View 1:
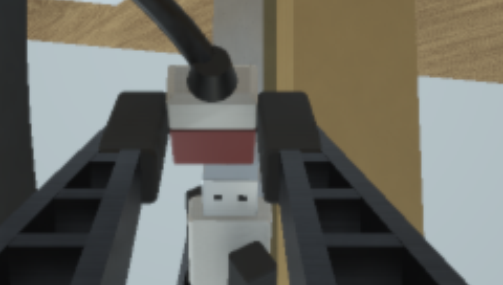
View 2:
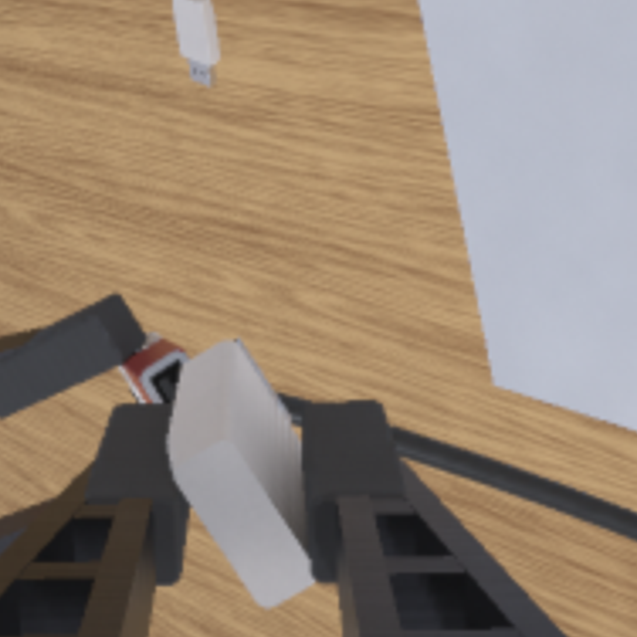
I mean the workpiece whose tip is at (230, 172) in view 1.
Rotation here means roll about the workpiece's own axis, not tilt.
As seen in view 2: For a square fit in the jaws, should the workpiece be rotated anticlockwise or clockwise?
clockwise
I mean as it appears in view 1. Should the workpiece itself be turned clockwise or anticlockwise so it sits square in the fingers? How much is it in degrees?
31° anticlockwise
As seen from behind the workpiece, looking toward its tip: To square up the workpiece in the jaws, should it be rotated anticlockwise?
no
